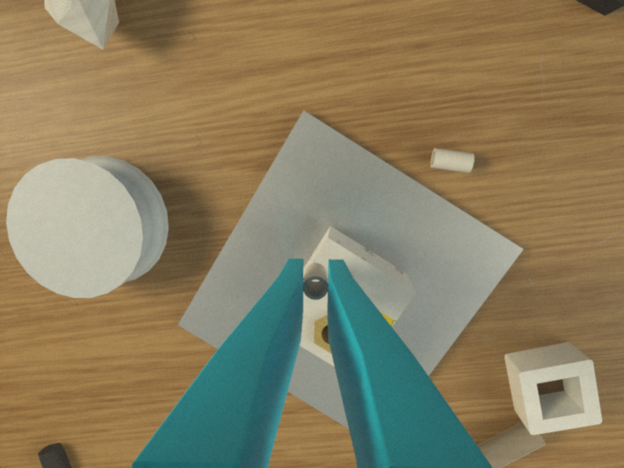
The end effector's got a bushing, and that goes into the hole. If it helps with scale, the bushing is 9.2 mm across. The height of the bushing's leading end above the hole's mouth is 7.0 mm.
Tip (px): (315, 273)
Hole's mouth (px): (332, 334)
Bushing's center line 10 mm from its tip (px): (315, 281)
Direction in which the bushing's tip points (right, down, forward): [0.01, -0.21, 0.98]
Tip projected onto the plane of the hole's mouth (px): (316, 269)
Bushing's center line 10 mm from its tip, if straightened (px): (314, 280)
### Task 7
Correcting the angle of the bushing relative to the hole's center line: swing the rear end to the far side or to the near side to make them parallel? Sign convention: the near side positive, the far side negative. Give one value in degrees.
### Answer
1
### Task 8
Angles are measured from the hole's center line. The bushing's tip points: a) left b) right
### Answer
a
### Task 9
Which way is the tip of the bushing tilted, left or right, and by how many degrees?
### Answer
Left, 4 degrees
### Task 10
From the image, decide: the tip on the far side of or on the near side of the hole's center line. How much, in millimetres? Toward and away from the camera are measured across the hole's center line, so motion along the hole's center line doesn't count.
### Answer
27.8 mm to the near side
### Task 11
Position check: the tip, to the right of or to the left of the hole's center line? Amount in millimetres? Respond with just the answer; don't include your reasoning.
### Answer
10.4 mm left
